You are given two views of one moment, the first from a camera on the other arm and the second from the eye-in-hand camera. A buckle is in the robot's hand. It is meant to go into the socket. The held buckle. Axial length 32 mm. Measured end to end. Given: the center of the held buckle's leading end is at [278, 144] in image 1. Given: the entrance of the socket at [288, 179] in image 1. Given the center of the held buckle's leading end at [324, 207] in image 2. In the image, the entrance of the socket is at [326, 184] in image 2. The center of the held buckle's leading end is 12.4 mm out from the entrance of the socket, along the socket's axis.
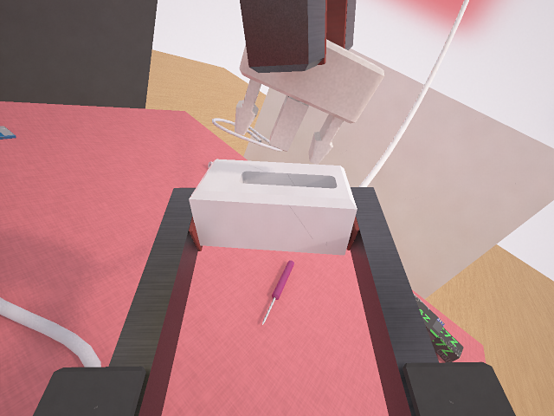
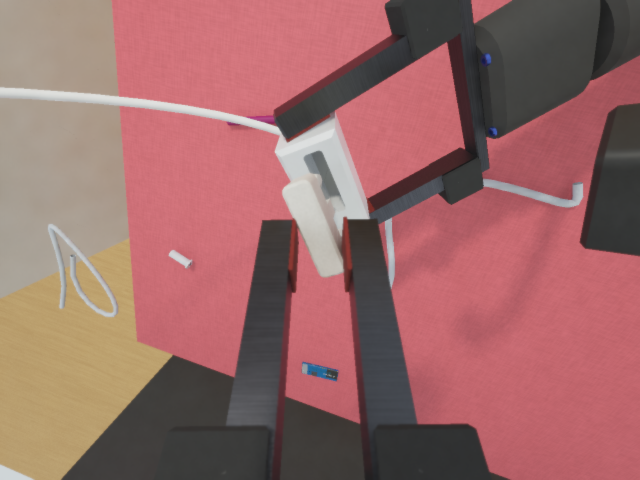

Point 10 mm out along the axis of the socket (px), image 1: [289, 153]
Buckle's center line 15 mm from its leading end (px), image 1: [296, 101]
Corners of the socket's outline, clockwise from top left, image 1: [243, 170], [334, 175], [337, 188], [238, 183]
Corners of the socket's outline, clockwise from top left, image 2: [302, 156], [321, 149], [346, 209], [330, 214]
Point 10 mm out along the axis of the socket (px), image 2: [325, 196]
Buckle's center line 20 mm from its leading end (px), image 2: [319, 221]
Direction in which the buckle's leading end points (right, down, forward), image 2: [0.13, -0.38, 0.92]
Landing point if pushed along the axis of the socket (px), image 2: [325, 192]
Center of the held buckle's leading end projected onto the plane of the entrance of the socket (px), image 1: [277, 176]

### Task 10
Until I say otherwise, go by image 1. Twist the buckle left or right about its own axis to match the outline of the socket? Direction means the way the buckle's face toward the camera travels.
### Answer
Left

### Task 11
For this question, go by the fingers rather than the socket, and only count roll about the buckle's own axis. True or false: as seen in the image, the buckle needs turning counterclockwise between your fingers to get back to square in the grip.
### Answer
False

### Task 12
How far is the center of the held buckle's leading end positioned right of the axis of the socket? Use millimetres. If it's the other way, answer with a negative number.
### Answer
-4.0

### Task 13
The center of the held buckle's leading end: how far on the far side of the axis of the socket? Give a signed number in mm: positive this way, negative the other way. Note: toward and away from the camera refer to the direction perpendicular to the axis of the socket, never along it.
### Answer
2.0

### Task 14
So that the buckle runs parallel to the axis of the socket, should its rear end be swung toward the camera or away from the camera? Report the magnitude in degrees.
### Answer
4° away

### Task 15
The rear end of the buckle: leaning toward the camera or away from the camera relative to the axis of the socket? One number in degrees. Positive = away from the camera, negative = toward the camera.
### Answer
-4

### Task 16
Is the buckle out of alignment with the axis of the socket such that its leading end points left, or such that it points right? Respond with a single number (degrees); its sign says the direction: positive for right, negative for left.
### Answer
-21

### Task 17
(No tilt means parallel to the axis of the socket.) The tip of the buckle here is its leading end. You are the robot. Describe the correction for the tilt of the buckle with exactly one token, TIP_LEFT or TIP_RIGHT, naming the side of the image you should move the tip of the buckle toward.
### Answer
TIP_RIGHT

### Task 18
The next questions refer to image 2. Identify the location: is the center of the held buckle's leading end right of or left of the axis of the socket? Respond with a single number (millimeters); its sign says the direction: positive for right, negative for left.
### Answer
-0.2
